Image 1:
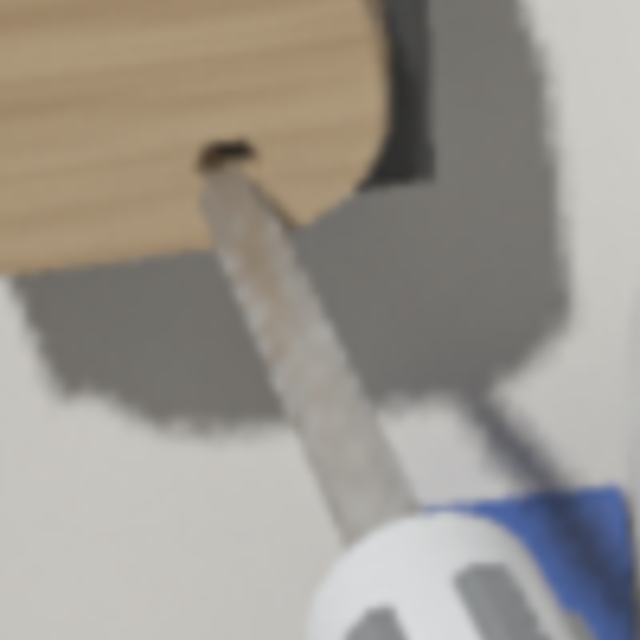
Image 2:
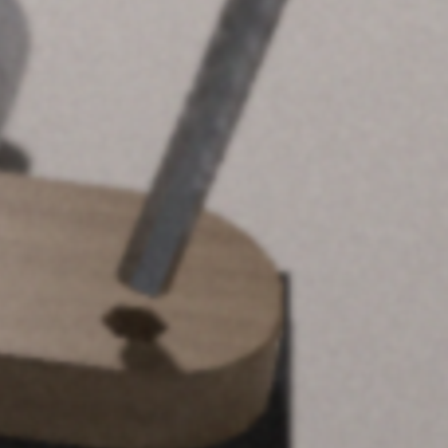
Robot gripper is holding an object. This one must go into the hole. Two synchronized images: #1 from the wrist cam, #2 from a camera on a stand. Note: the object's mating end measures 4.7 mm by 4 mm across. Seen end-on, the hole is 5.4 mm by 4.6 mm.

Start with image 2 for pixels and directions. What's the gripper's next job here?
Swing the object's tail end 12.0 degrees to the left and 16.2 degrees toward the viewer, pivoting on its tip. Then push it straight in.
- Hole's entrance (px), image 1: (230, 167)
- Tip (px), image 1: (228, 194)
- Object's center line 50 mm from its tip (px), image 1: (361, 480)
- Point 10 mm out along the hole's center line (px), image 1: (225, 250)
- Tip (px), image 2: (140, 287)
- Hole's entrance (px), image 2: (134, 323)
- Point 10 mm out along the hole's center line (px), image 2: (151, 220)
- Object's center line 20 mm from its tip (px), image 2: (229, 65)
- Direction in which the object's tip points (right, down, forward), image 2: [-0.32, 0.91, 0.27]
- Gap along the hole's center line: 3.4 mm
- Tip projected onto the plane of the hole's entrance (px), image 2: (134, 322)
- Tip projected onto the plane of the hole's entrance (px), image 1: (230, 166)

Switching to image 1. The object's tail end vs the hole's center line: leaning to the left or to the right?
Right

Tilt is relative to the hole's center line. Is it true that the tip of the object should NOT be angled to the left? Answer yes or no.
yes

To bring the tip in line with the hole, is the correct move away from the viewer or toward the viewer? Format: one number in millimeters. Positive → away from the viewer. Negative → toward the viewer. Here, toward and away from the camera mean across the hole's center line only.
0.1
